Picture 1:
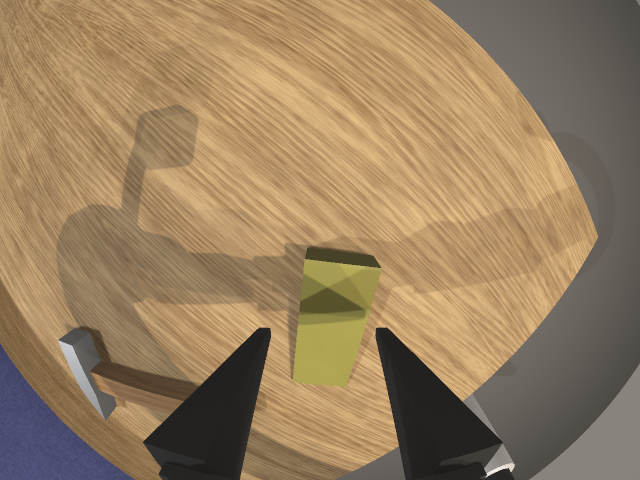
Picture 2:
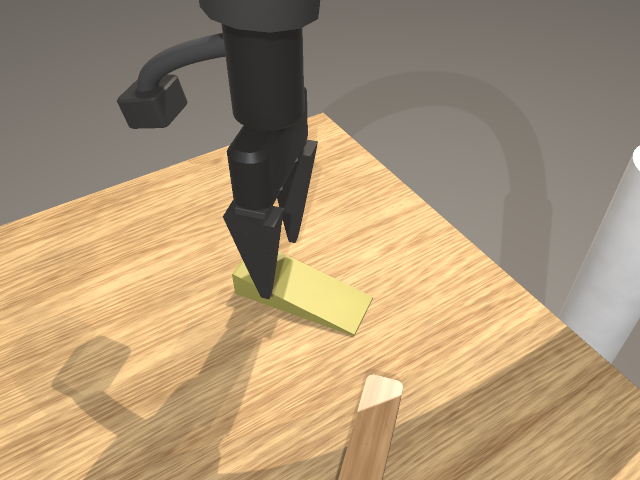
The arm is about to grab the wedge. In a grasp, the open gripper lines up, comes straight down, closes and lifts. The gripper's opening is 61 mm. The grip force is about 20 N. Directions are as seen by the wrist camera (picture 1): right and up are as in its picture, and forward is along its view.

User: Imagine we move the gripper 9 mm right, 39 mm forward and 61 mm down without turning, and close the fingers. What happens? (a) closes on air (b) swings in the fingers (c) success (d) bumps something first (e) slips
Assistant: a

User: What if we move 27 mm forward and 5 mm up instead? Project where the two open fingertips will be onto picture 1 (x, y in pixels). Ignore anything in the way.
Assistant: (277, 311) and (367, 311)

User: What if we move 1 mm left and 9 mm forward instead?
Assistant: (271, 326) and (370, 327)

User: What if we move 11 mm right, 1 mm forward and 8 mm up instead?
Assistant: (289, 318) and (394, 317)

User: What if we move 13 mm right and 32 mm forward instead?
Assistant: (297, 316) and (384, 315)
